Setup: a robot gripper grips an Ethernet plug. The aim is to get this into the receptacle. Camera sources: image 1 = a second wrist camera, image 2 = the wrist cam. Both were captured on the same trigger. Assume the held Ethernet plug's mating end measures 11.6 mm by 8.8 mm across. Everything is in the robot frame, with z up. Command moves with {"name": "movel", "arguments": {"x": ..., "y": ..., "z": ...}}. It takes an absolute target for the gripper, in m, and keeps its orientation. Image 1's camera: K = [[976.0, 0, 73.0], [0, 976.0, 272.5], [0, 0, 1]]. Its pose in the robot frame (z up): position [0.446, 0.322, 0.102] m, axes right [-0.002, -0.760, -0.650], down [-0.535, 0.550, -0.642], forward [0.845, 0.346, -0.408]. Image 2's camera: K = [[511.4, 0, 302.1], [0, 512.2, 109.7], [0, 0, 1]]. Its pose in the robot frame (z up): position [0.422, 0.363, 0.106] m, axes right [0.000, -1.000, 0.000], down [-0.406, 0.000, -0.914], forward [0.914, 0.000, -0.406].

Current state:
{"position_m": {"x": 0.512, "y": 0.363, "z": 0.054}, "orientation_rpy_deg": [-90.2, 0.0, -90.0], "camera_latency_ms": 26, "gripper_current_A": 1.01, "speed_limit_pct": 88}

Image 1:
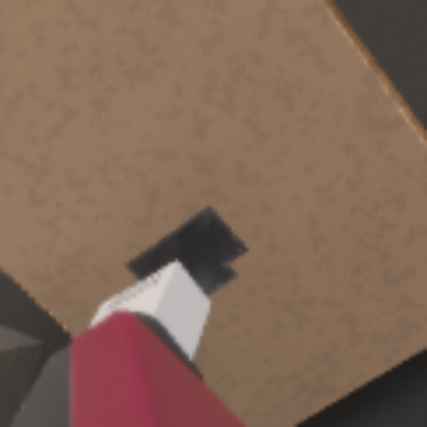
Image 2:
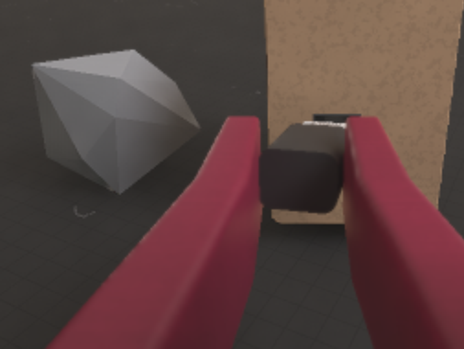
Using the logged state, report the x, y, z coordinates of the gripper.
{"x": 0.512, "y": 0.363, "z": 0.054}
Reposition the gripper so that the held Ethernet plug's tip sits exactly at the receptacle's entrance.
{"name": "movel", "arguments": {"x": 0.523, "y": 0.360, "z": 0.050}}
